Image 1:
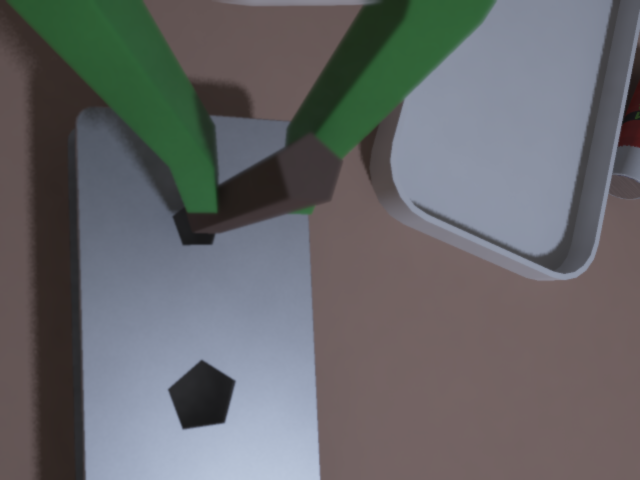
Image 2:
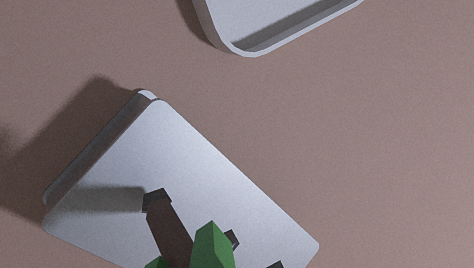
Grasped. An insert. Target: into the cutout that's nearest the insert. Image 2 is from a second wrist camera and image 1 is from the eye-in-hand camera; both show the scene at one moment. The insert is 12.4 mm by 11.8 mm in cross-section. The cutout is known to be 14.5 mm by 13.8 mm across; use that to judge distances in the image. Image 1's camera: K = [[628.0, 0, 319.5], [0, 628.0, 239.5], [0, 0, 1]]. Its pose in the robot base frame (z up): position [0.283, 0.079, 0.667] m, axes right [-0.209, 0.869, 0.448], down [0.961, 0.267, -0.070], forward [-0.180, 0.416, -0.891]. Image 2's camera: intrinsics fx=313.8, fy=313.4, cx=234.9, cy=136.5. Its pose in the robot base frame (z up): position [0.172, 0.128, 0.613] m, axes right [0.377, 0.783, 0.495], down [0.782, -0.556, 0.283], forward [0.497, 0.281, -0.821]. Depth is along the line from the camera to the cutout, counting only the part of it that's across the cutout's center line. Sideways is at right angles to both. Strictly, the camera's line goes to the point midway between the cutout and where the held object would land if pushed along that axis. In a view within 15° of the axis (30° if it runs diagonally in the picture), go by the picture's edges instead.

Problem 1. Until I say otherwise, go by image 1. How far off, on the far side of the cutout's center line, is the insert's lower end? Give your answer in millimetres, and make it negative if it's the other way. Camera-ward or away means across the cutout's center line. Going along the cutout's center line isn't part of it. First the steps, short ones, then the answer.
Image 1: leading end at [206, 214], cutout at [197, 224]
Image 2: leading end at [159, 210], cutout at [156, 202]
Let g be the gap along the axis, d the offset away from image 1's camera, and s the offset downward in image 1
s ≈ -1.7 mm
In image 1 it looks 3.3 mm out along the axis: 0.28 g + 0.96 d + 0.02 s = 3.3
In image 2 it looks 3.6 mm out along the axis: 0.54 g - 0.53 d + 0.66 s = 3.6
Solving: g = 9.4 mm, d = 0.7 mm
Answer: 0.7

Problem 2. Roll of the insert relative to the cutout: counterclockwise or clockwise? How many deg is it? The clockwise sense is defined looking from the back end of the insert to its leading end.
Clockwise, 3 degrees

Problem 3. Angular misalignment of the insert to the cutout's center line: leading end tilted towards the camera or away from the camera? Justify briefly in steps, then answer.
If it were straight, the insert would be seen about 18° from end-on
It's seen about 15° from end-on
Its back end leans 18 - 15 = 3° towards the camera, so its leading end points away from the camera
Answer: Away

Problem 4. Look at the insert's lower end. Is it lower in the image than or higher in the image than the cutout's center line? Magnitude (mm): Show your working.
Leading end at [206, 214], cutout at [197, 224]
Gap along the axis ≈ 9.5 mm
Pushed straight in, it lands at [196, 217]
Its miss has a component of 5.9 px up in the image
Scale that way ≈ 3.41 px/mm
Offset = 5.9 / 3.41 = 1.7 mm
Answer: Higher, 1.7 mm
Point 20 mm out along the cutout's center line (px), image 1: [217, 217]
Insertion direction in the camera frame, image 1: [-0.45, 0.07, 0.89]
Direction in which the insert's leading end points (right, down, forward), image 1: [-0.41, 0.07, 0.91]
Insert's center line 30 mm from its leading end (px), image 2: [182, 254]
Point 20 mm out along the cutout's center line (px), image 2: [170, 225]
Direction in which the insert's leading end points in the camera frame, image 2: [-0.47, -0.32, 0.83]
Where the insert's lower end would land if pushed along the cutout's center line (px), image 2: [153, 200]

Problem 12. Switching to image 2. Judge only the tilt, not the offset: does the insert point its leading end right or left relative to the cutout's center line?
Right

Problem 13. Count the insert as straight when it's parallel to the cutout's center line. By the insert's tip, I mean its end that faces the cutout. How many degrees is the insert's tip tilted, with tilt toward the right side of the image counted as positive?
2°
